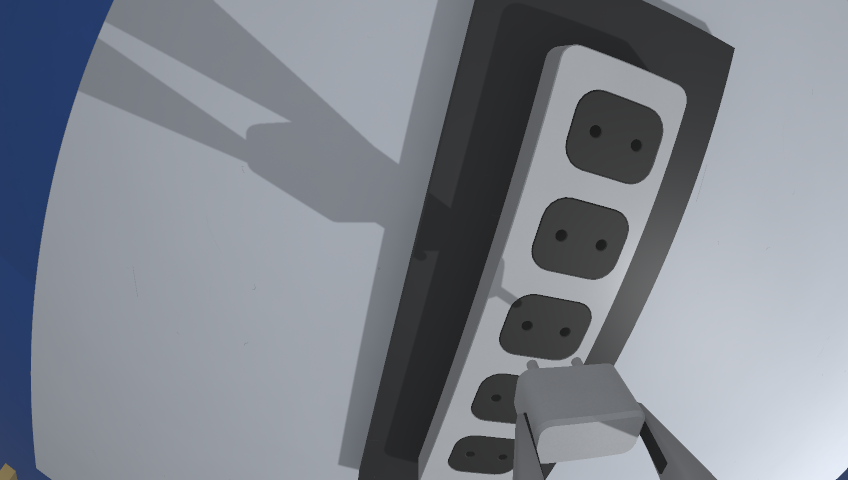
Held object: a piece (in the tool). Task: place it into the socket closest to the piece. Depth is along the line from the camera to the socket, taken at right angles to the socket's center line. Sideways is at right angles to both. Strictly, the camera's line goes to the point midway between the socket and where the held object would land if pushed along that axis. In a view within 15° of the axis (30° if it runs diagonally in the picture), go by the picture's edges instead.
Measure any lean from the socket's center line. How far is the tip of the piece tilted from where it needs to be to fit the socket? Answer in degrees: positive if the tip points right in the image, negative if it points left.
-1.7°
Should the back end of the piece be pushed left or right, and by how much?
Left, 1.7°
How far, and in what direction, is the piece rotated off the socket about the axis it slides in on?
12.8 degrees counterclockwise
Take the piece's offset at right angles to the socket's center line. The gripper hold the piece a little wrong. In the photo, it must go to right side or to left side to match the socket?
Right side
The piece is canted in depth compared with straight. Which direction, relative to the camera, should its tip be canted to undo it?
Toward the camera
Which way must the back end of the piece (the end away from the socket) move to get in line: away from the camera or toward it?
Away from the camera
